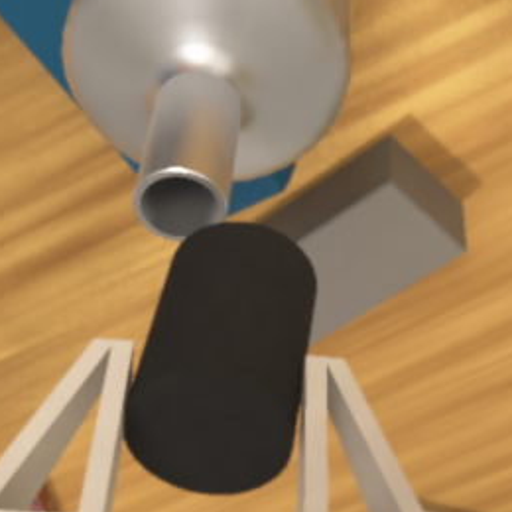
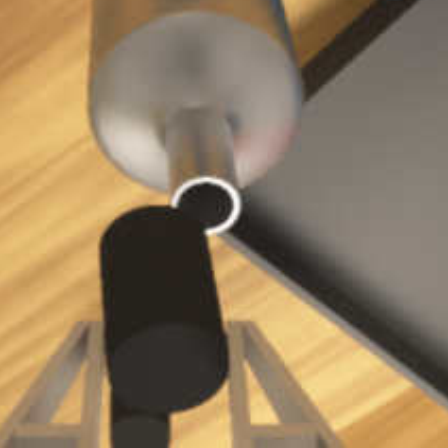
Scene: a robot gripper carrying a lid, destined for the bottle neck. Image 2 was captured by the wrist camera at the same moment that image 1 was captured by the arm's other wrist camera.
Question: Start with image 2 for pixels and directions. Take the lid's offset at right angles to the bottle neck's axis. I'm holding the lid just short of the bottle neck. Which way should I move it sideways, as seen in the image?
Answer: Right.
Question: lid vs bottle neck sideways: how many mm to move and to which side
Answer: 7.6 mm, right
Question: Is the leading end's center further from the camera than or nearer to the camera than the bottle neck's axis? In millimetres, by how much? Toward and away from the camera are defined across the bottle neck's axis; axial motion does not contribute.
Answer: 1.0 mm nearer
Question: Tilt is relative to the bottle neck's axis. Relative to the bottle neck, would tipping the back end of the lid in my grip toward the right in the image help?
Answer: No
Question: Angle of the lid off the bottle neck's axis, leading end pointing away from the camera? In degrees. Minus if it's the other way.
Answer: -4
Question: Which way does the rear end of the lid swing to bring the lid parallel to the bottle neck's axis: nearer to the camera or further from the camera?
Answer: nearer
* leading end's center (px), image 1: [243, 279]
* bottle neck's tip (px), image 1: [179, 207]
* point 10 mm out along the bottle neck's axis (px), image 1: [167, 271]
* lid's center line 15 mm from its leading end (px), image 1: [219, 382]
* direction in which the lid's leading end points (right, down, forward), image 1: [0.08, -0.58, 0.81]
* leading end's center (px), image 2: [153, 246]
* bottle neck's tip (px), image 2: [205, 206]
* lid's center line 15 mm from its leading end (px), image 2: [163, 328]
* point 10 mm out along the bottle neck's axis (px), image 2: [209, 250]
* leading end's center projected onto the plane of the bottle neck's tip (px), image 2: [152, 204]
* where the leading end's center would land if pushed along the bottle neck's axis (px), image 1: [250, 219]
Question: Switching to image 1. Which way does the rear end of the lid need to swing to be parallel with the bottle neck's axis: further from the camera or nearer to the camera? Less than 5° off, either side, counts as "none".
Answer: none
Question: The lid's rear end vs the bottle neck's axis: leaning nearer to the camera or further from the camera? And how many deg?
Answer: 4° nearer
